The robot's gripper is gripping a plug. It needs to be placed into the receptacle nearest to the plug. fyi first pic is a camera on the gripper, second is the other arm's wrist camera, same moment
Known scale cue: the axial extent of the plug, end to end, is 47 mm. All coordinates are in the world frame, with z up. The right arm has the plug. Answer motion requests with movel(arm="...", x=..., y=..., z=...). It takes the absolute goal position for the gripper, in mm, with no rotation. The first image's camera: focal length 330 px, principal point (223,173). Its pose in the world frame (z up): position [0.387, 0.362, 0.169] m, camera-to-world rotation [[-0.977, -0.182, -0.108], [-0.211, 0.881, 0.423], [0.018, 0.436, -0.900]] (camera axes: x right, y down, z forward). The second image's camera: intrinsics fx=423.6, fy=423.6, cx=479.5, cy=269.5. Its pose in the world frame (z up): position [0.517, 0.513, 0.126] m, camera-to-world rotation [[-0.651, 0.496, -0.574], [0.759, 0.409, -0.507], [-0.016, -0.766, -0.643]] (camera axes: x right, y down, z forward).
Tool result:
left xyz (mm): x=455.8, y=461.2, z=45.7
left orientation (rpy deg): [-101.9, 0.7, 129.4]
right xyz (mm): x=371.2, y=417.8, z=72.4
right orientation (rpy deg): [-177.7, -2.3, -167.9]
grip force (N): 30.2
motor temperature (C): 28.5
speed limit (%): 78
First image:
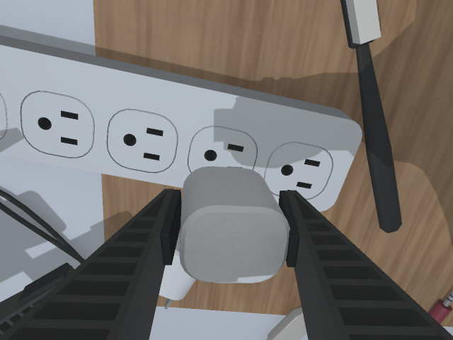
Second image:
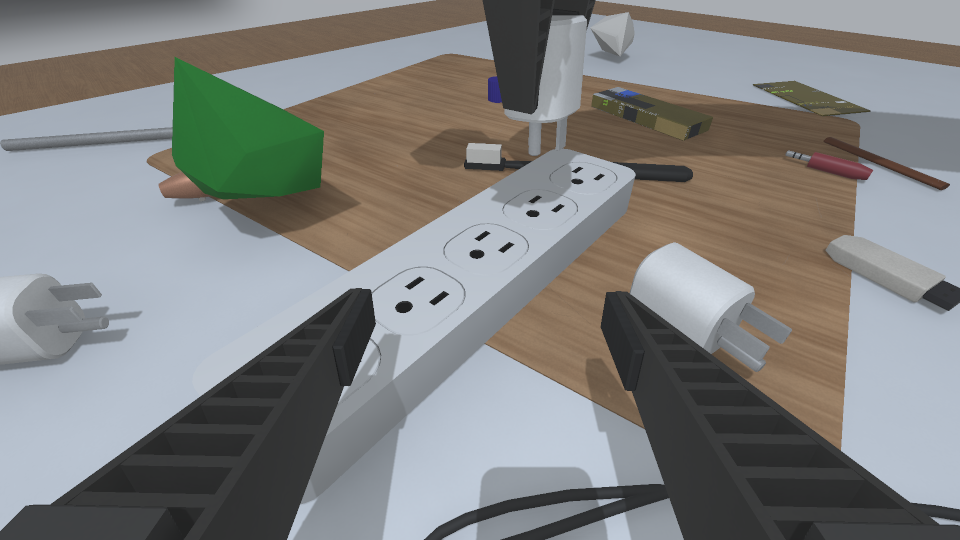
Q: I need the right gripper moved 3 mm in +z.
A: movel(arm="right", x=371.2, y=417.8, z=75.4)
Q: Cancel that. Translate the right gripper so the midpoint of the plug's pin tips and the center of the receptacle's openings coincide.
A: movel(arm="right", x=369.7, y=418.9, z=43.9)
